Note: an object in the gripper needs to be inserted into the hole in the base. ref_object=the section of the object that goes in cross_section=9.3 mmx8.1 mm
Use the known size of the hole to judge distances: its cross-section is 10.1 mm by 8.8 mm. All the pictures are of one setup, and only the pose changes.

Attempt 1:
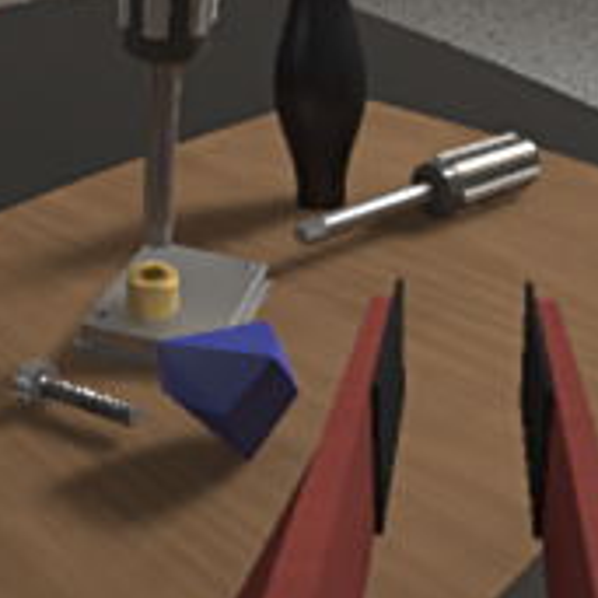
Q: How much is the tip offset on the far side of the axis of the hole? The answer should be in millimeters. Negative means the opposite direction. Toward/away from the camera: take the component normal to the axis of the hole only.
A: 4
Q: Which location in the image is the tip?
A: (157, 242)

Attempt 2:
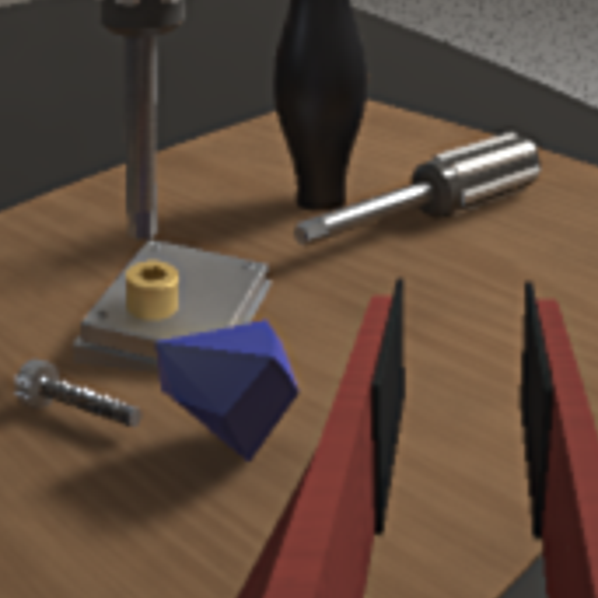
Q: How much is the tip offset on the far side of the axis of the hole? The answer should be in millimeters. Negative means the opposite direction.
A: -1
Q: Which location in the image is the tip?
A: (142, 235)

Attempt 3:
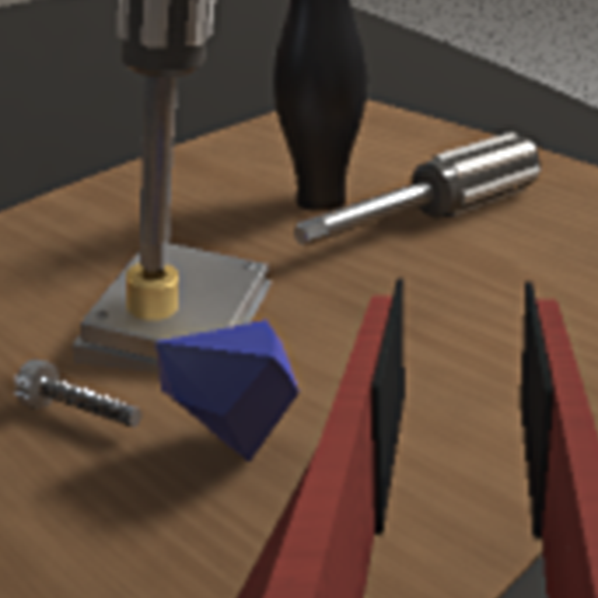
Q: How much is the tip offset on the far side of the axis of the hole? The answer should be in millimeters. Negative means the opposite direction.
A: 0
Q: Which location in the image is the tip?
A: (153, 265)

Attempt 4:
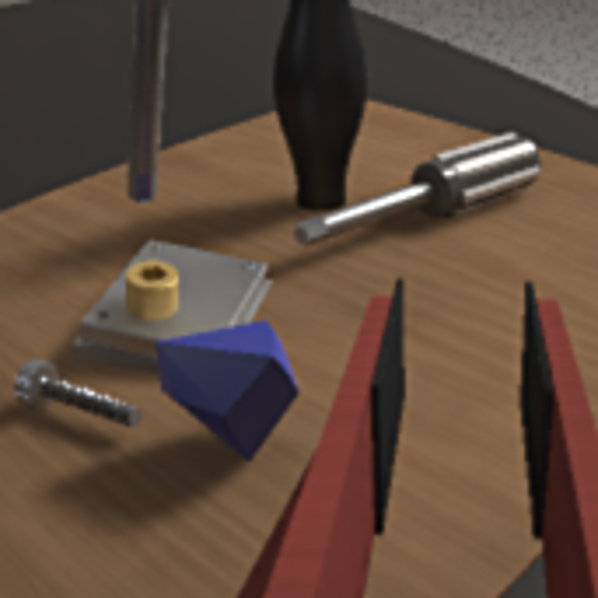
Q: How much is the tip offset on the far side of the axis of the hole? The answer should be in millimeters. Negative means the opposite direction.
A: 2
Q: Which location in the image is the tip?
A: (142, 197)

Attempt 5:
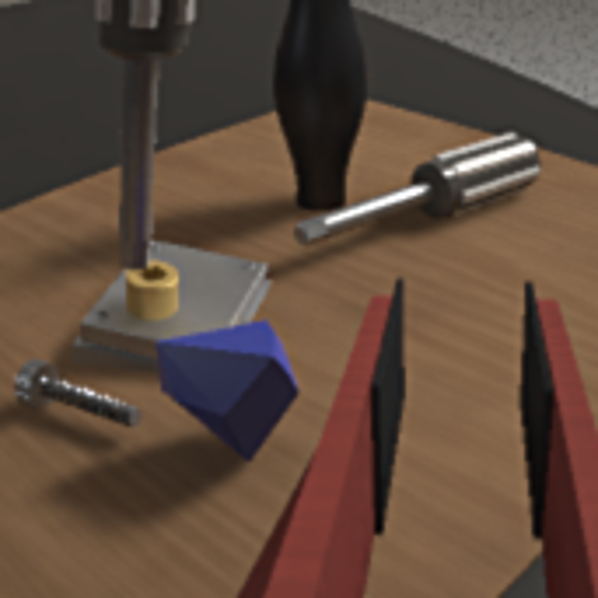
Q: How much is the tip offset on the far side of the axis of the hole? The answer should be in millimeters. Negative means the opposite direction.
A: -17
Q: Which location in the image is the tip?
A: (134, 264)

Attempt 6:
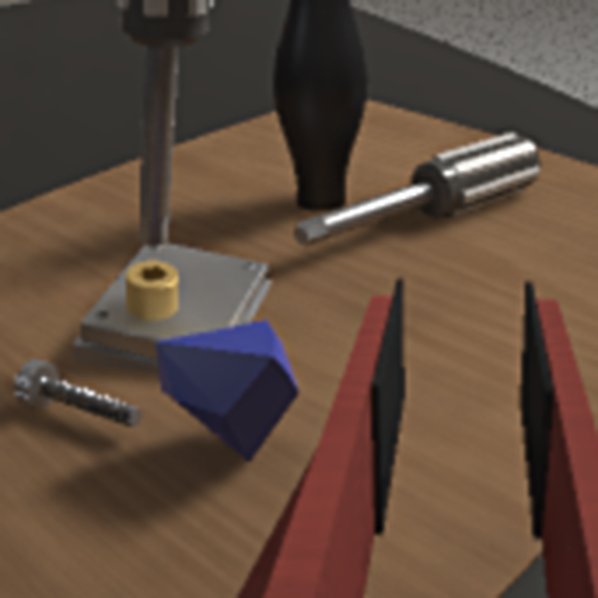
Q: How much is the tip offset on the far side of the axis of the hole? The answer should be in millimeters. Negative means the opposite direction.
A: 0
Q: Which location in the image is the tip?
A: (153, 241)

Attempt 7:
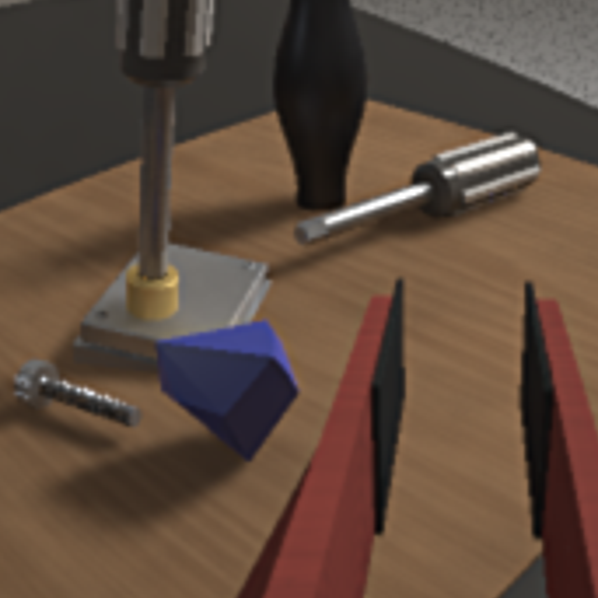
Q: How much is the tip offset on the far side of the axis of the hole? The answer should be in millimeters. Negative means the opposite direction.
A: 0
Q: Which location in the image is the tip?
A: (152, 273)

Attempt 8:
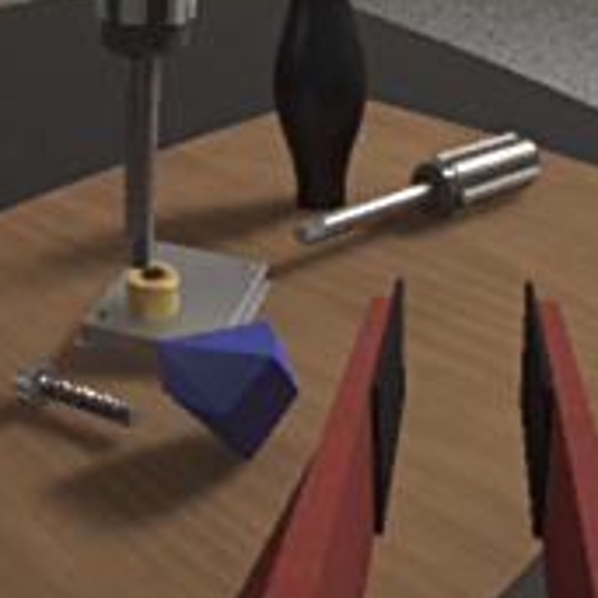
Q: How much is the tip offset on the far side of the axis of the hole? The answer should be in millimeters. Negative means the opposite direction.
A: -11
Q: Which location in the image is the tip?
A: (138, 264)
